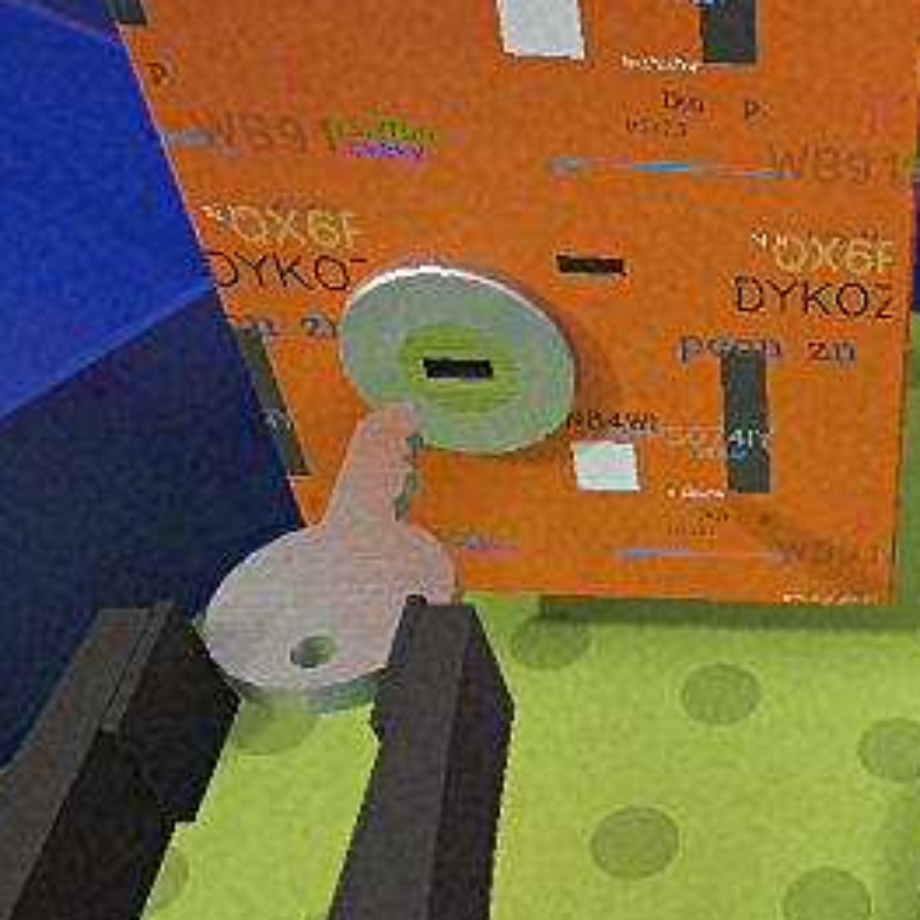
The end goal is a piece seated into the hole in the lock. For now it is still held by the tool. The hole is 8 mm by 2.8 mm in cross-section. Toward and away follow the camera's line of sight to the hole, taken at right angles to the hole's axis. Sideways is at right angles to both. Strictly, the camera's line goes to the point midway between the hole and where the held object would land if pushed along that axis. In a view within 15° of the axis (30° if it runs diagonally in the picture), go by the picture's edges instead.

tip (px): (403, 412)
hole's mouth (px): (458, 368)
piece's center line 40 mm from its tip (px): (312, 689)
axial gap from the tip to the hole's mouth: 16.2 mm
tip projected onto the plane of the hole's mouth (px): (434, 321)
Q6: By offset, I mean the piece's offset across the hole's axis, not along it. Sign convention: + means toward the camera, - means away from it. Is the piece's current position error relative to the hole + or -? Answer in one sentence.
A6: The error is +.
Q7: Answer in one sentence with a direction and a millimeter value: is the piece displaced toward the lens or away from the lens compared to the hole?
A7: It is displaced 5.6 mm toward the lens.
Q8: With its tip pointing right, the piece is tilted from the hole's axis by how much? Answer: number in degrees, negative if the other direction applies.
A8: -0.5
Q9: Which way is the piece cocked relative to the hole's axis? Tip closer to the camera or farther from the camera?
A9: farther
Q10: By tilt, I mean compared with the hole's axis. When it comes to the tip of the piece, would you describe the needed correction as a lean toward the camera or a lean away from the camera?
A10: Toward
